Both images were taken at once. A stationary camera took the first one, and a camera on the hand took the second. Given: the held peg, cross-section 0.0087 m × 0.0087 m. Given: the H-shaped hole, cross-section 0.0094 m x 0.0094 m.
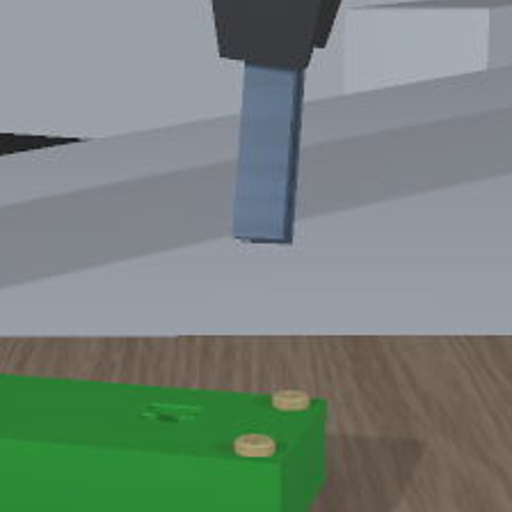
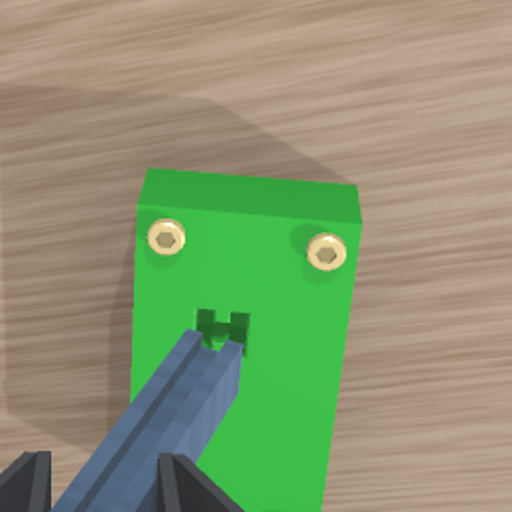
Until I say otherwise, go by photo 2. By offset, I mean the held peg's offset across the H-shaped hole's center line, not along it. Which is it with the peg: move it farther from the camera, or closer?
Move it farther from the camera, 16.8 mm.
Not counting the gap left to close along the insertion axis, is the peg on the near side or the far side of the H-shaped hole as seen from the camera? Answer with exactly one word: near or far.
near
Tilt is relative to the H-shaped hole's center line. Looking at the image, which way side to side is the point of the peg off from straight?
Right
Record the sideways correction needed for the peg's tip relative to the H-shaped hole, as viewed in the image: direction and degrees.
Left, 16.9°
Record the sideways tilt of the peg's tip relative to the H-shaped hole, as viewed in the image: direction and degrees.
Right, 16.9°
